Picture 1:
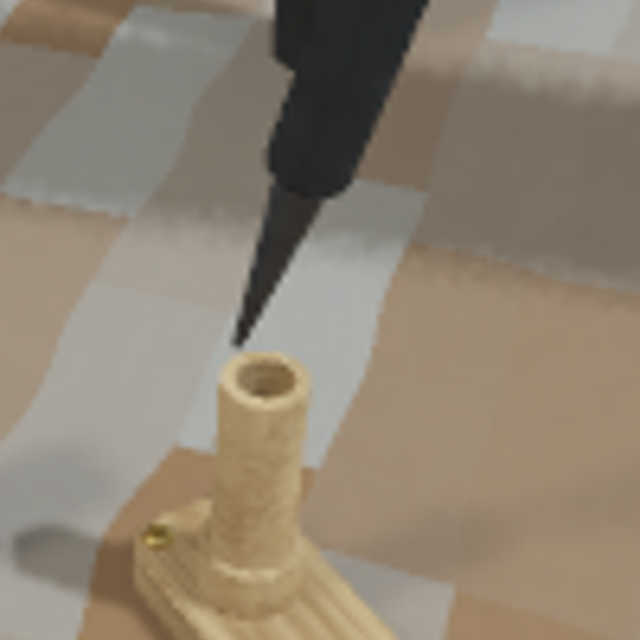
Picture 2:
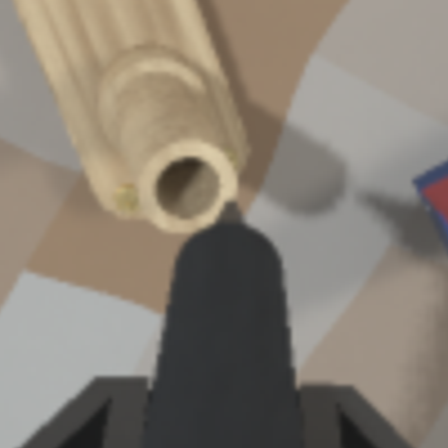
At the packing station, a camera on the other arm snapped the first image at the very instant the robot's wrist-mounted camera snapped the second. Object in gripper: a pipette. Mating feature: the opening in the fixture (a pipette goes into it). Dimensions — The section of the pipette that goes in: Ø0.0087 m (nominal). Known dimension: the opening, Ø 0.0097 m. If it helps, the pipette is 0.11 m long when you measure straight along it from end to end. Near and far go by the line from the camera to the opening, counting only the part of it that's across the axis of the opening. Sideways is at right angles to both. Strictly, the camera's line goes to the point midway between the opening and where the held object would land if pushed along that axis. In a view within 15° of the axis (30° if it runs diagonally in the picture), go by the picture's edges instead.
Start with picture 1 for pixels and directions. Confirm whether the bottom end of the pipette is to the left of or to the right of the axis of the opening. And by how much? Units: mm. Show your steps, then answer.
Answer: Leading end at [237, 345], opening at [265, 379]
Gap along the axis ≈ 7.1 mm
Pushed straight in, it lands at [234, 382]
Its miss has a component of 31.0 px left
Scale that way ≈ 6.41 px/mm
Offset = 31.0 / 6.41 = 4.8 mm
Answer: 4.8 mm left
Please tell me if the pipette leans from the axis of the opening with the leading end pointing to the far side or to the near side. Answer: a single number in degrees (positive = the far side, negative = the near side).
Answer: 6
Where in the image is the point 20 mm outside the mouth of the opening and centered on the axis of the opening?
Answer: [275, 273]
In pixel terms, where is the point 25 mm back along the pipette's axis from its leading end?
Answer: [285, 223]
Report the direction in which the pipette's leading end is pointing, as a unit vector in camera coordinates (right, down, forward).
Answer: [-0.23, 0.62, 0.75]
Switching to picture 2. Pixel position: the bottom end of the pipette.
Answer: [230, 204]
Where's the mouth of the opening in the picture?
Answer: [187, 188]
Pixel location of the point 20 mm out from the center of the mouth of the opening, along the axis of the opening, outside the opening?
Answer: [211, 244]
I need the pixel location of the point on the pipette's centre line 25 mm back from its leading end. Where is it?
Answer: [229, 251]
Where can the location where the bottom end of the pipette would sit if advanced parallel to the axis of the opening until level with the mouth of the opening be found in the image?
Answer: [221, 186]
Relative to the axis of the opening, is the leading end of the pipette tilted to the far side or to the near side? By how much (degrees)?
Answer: 13° to the far side
